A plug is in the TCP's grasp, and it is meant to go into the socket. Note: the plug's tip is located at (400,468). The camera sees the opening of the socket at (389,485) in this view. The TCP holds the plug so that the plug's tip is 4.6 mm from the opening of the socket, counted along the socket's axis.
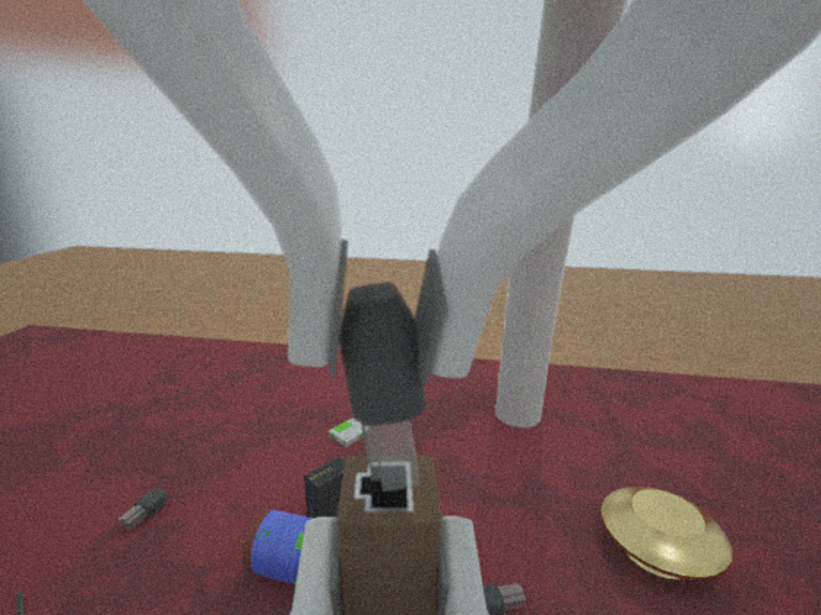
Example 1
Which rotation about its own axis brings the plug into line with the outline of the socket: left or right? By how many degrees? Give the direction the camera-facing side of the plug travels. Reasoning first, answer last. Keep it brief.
Across its bottom, its midline runs from (377,472) to (422,465)
Matched to the socket, that would run from (377,471) to (422,466)
So it's rolled about 2° right
Answer: left, 2 degrees
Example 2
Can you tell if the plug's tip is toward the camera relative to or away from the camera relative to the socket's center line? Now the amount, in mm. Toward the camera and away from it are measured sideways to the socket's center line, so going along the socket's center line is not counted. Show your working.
Bottom at (400,468), socket at (389,485)
Gap along the axis ≈ 4.6 mm
Pushed straight in, it lands at (399,488)
Its miss has a component of 2.5 px toward the camera
Scale that way ≈ 3.56 px/mm
Offset = 2.5 / 3.56 = 0.7 mm
Answer: toward, 0.7 mm
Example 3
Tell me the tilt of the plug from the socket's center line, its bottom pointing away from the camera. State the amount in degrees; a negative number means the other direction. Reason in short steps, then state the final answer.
Bottom at (400,468)
30 mm back along its center line: (376,324)
If it were straight, that would be at (401,323)
The difference has a component of 0.8 px away from the camera
At about 2.14 px/mm, that's 0.8 / 2.14 = 0.4 mm
Its back end leans asin(0.4 / 30) = 1° that way, so its bottom points toward the camera
Answer: -1
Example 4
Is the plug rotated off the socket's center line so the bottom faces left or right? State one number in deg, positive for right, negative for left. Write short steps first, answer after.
Bottom at (400,468)
30 mm back along its center line: (376,324)
If it were straight, that would be at (401,323)
The difference has a component of 24.5 px left
At about 5.85 px/mm, that's 24.5 / 5.85 = 4.2 mm
Its back end leans asin(4.2 / 30) = 8° that way, so its bottom points right
Answer: 8
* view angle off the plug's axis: 52 degrees
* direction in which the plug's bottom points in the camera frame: [0.14, 0.94, 0.32]
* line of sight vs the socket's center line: 49 degrees
